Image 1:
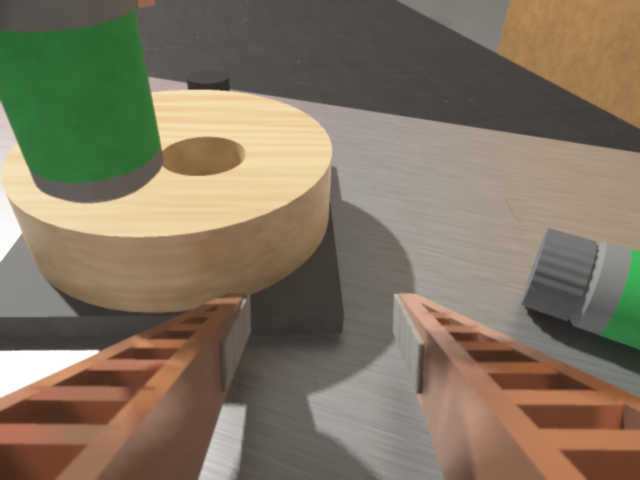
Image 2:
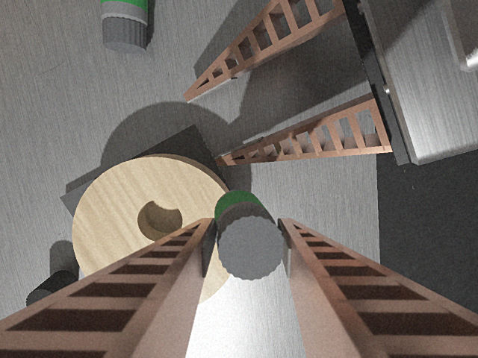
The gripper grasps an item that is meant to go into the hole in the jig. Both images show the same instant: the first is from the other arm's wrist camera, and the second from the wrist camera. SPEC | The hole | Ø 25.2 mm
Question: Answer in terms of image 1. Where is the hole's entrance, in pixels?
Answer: [203, 154]
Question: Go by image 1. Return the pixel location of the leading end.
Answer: [103, 174]
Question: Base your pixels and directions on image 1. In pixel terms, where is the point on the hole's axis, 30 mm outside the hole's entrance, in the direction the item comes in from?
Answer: [190, 49]
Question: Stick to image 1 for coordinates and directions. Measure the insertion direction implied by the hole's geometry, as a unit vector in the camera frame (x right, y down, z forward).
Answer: [-0.03, 0.80, 0.60]
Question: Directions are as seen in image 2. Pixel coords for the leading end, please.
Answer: [238, 211]
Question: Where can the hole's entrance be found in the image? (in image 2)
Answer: [160, 221]
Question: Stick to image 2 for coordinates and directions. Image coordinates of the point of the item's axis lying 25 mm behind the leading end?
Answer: [243, 226]
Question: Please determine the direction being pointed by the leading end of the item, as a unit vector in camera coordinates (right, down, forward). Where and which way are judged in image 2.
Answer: [-0.10, -0.15, 0.98]
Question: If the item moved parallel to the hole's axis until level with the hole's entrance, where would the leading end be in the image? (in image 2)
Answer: [236, 203]
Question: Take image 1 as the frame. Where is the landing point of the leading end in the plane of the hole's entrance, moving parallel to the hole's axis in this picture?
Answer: [121, 243]
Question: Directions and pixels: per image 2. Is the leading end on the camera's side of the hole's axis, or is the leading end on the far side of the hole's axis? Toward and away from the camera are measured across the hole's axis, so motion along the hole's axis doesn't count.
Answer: camera's side
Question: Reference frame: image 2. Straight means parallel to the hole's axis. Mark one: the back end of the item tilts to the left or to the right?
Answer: right
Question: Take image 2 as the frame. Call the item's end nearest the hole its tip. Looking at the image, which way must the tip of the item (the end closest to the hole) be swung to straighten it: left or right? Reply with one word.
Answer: right
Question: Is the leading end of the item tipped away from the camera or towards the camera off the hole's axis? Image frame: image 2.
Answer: away
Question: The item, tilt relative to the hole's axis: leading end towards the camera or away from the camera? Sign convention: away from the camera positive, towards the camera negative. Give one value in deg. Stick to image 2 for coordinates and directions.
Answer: 2.3
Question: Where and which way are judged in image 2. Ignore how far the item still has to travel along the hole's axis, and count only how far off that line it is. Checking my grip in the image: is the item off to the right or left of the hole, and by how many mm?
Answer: Right, 37.6 mm
